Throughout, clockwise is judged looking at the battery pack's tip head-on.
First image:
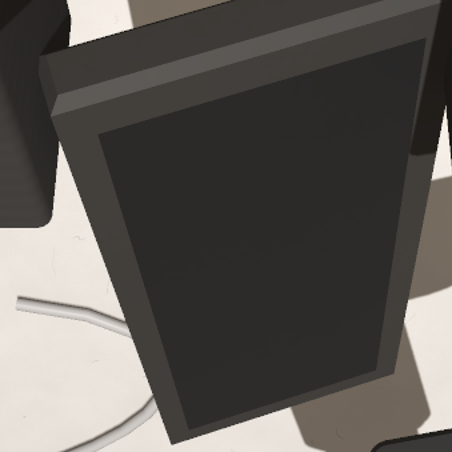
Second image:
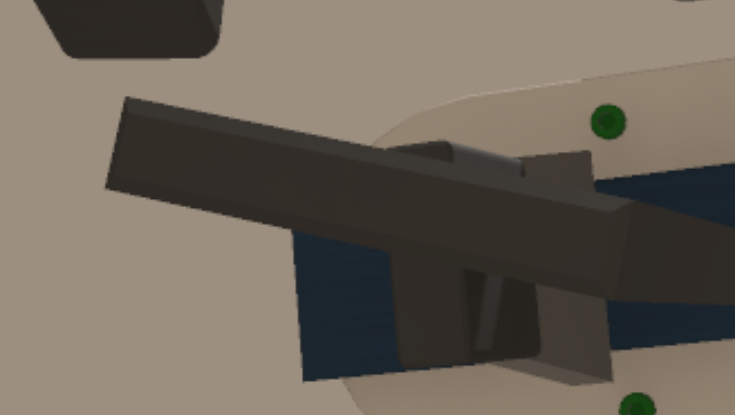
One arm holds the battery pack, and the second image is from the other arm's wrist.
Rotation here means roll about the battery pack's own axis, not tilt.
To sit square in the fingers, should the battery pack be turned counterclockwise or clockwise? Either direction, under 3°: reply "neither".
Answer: Counterclockwise
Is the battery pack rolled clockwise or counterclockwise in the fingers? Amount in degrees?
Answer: 18° clockwise
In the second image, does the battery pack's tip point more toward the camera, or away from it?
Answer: Toward
